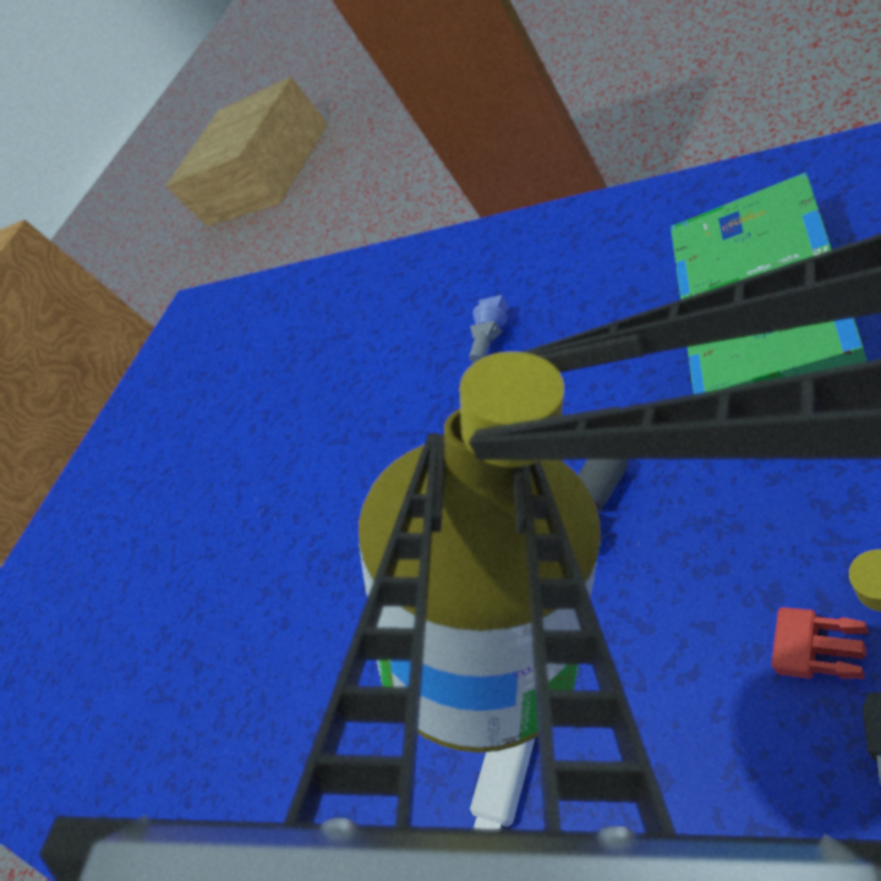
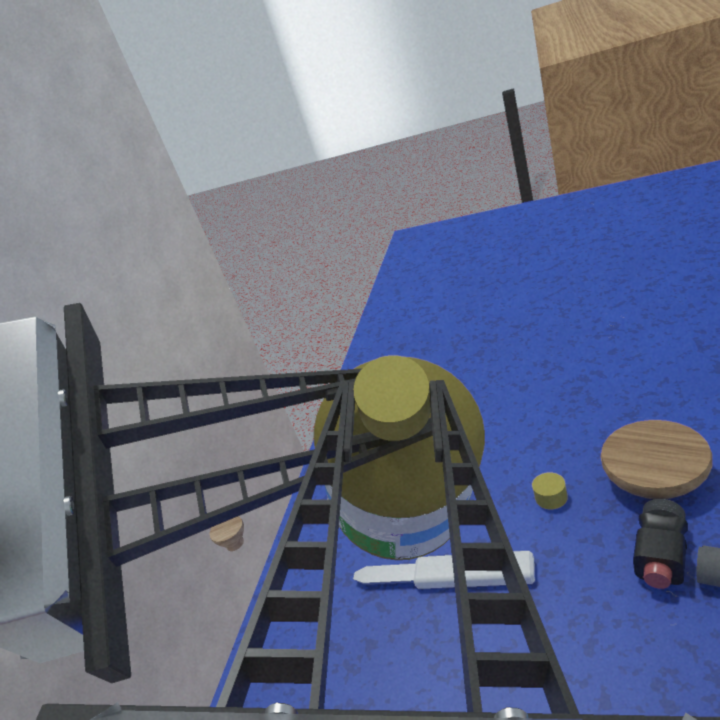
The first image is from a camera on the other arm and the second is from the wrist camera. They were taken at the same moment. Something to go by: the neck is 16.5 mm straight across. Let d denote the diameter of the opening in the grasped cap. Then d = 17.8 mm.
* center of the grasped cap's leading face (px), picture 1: x=511, y=430
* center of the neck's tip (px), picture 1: x=479, y=426
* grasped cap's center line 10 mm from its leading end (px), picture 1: x=511, y=399
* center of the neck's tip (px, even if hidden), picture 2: x=399, y=388
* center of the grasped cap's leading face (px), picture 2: x=395, y=408
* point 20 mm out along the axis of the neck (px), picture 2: x=399, y=357
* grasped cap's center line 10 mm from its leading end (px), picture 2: x=392, y=393
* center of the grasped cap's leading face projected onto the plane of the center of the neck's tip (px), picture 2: x=395, y=411
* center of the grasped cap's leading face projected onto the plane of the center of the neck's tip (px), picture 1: x=510, y=437
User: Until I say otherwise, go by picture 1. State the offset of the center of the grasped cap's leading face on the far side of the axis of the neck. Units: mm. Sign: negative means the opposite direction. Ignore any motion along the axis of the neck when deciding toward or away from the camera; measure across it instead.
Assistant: -3.4
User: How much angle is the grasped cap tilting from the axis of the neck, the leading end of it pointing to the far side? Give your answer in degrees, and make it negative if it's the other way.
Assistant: 5
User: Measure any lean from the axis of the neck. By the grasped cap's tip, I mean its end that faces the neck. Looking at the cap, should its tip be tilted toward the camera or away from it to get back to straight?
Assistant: toward
